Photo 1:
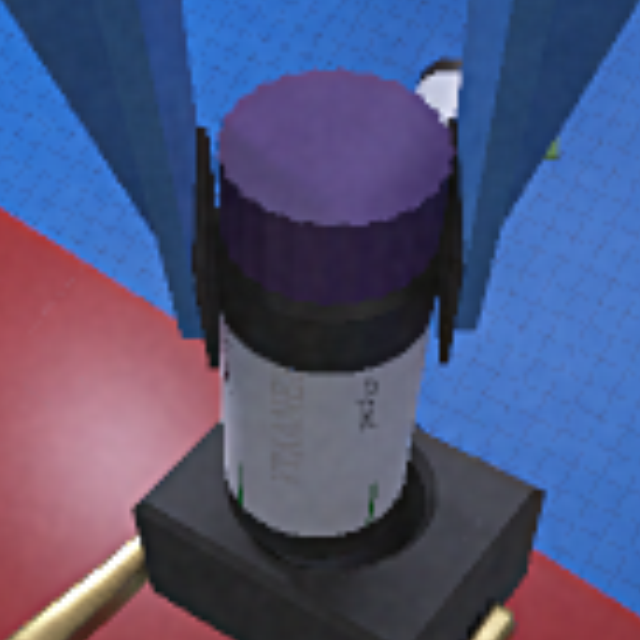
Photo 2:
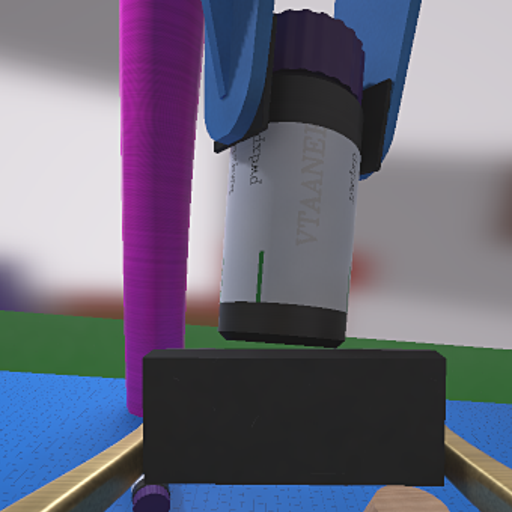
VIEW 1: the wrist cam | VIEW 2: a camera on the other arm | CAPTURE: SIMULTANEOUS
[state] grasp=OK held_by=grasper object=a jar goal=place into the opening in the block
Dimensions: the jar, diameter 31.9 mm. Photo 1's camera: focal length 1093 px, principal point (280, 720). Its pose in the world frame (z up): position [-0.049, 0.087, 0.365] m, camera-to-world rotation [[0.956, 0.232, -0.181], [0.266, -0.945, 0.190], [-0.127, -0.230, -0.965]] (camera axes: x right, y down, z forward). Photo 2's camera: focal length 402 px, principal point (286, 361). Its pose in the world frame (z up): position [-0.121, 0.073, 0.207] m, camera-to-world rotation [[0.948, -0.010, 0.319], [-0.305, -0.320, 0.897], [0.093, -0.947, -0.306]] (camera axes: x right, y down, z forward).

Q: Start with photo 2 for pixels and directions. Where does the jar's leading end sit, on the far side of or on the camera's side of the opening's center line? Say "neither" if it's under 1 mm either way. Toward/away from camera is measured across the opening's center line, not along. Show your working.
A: Photo 2: leading end at (281, 344), opening at (291, 348)
Photo 1: leading end at (313, 493), opening at (336, 491)
Let g be the gap along the axis, d the offset away from photo 2's camera, and s the offset to the right in photo 2
s ≈ -2.6 mm
In photo 2 it looks 1.2 mm out along the axis: 1.0 g + 0.01 d = 1.2
In photo 1 it looks -0.3 mm out along the axis: 0.66 g + 0.62 d - 0.42 s = -0.3
Solving: g = 1.2 mm, d = -3.6 mm
Answer: camera's side
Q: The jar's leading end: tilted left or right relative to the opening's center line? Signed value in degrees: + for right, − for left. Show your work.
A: Leading end at (281, 344)
50 mm back along its center line: (296, 142)
If it were straight, that would be at (281, 142)
The difference has a component of 15.1 px right
At about 4.03 px/mm, that's 15.1 / 4.03 = 3.7 mm
Its tail end leans asin(3.7 / 50) = 4° that way, so its leading end points left
Answer: -4
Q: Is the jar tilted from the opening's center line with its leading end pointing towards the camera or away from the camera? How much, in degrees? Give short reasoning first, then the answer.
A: Leading end at (281, 344)
50 mm back along its center line: (296, 142)
If it were straight, that would be at (281, 142)
The difference has a component of 0.4 px towards the camera
At about 2.04 px/mm, that's 0.4 / 2.04 = 0.2 mm
Its tail end leans asin(0.2 / 50) = 0° that way
Answer: 0°
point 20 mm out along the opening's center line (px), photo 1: (336, 411)
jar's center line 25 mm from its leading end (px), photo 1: (319, 396)
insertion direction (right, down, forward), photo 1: [0.05, 0.49, 0.87]
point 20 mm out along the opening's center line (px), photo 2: (291, 271)
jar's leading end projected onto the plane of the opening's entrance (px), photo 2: (281, 348)
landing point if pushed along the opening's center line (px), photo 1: (313, 498)
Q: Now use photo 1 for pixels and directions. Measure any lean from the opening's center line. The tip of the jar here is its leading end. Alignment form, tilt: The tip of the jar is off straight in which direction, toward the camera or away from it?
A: The tip is off straight by 3° away from the camera.
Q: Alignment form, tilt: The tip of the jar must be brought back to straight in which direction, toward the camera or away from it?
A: The tip must be brought back 3° toward the camera.
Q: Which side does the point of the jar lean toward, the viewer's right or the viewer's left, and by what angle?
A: The viewer's left, 3°
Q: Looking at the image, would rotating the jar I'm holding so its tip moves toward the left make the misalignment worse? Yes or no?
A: Yes
